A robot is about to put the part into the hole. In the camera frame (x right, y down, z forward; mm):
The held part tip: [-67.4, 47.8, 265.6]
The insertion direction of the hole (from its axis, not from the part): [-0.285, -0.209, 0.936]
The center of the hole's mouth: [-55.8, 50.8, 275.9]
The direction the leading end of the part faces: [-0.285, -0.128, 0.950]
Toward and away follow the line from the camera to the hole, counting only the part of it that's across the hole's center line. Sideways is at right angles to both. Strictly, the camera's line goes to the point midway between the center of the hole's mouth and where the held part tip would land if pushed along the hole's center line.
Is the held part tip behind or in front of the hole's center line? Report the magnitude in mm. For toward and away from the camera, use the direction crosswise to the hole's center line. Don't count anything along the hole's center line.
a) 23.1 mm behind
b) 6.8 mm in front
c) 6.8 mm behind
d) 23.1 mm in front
b

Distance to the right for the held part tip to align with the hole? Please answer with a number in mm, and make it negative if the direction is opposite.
+13.0

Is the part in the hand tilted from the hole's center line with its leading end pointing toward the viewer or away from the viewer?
away
